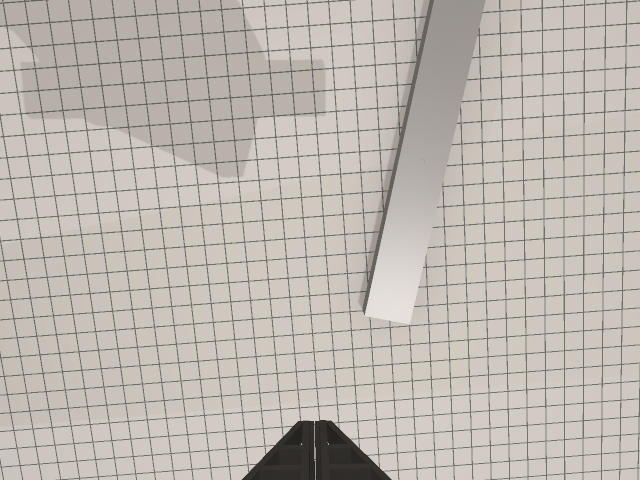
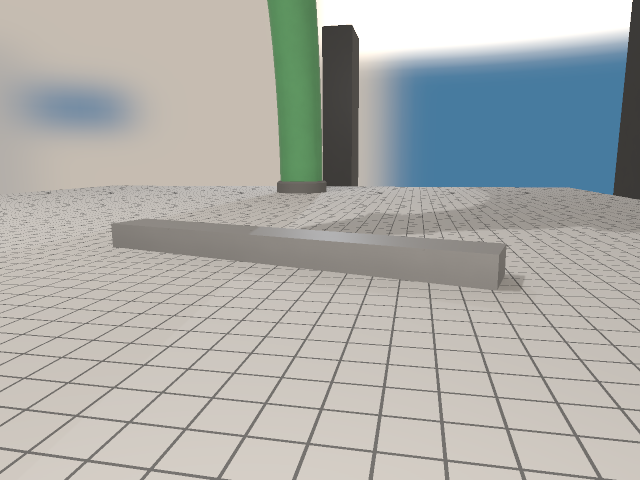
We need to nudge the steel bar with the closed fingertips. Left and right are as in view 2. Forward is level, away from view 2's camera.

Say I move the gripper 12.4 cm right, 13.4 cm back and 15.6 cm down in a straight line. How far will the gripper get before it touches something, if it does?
All the way
